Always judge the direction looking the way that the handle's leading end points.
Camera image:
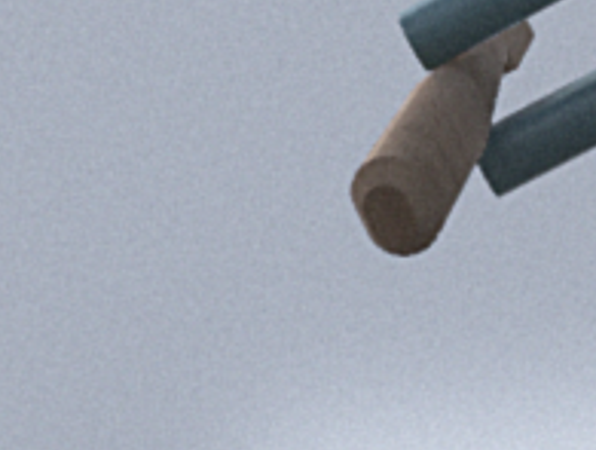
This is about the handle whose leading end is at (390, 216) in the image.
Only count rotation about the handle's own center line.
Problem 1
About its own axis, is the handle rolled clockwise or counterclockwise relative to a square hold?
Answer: Counterclockwise
